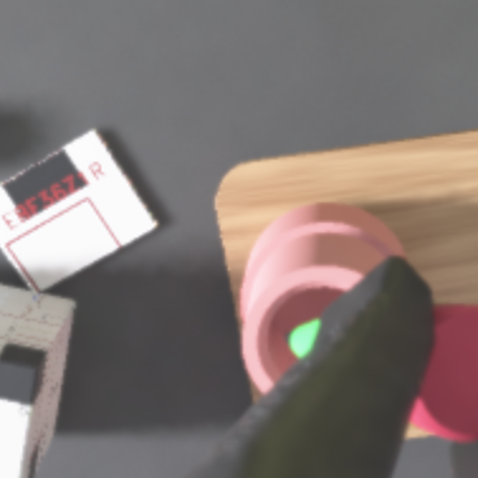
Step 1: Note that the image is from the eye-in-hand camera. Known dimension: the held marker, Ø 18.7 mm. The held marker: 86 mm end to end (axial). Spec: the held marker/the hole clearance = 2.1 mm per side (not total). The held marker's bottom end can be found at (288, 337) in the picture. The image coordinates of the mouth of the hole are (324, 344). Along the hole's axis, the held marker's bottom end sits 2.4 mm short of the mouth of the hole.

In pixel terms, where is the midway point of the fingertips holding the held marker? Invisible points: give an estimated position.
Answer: (440, 373)
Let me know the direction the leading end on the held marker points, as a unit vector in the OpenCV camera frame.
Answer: [-0.35, -0.08, 0.93]
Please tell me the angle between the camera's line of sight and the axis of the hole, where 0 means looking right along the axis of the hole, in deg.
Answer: 22
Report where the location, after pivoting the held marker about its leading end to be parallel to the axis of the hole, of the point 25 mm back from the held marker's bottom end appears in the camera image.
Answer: (282, 389)
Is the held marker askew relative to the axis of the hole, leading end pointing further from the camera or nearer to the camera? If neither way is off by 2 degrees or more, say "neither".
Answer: further
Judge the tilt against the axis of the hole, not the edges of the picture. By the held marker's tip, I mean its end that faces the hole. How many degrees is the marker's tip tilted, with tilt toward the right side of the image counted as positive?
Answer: -18°
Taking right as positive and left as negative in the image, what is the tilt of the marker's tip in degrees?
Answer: -18°
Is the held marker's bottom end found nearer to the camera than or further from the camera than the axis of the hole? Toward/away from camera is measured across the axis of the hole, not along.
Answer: nearer
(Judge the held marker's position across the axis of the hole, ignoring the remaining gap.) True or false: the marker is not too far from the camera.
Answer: True
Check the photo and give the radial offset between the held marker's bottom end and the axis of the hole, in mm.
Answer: 7.3
